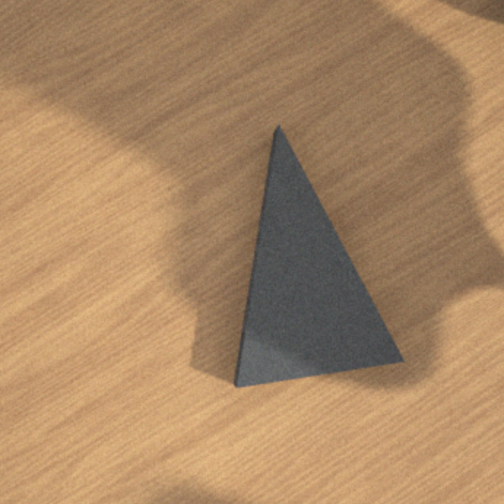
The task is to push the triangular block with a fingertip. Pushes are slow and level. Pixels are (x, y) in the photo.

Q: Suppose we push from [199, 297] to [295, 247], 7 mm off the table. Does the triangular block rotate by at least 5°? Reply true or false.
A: true
